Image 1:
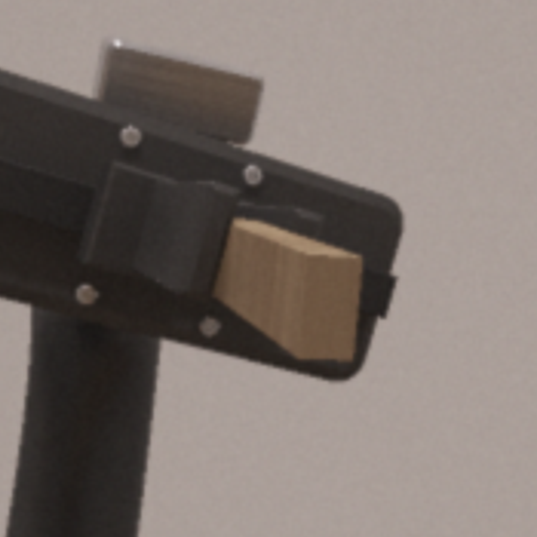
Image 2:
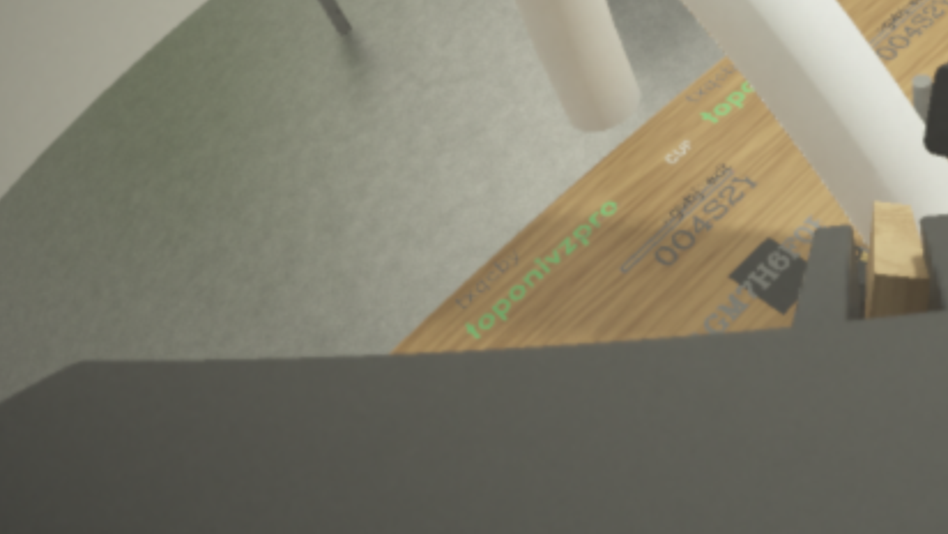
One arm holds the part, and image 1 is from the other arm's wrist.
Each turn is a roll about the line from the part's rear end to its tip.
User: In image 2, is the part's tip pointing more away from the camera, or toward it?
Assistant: away
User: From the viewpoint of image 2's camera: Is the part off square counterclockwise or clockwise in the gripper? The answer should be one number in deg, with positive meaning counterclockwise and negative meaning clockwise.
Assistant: -12
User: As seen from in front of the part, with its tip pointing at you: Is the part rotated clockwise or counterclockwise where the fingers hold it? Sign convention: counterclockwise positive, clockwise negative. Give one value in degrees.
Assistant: 12
